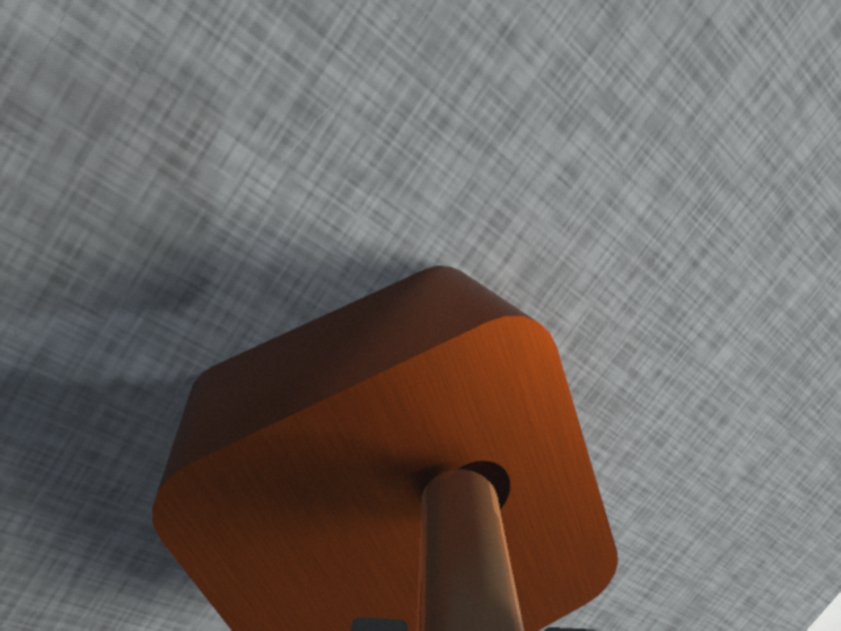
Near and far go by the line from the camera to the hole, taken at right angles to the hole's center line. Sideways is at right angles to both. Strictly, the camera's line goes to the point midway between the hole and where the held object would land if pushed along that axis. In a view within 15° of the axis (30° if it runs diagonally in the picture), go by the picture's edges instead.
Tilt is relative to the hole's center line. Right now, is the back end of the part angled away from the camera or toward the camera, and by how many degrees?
Toward the camera, 11.0 degrees

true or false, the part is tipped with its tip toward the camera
false

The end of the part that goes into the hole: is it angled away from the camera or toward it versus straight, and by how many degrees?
Away from the camera, 11.0°

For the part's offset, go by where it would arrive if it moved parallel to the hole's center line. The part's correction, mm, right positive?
3.4 mm

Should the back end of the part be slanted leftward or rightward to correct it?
It should be slanted rightward.

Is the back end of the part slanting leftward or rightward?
It slants leftward.

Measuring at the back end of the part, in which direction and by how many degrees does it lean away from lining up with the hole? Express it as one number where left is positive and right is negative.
+13.4°

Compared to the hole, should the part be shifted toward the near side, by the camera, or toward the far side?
Toward the far side, 3.6 mm.

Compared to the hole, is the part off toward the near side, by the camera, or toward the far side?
Toward the near side, 3.6 mm.
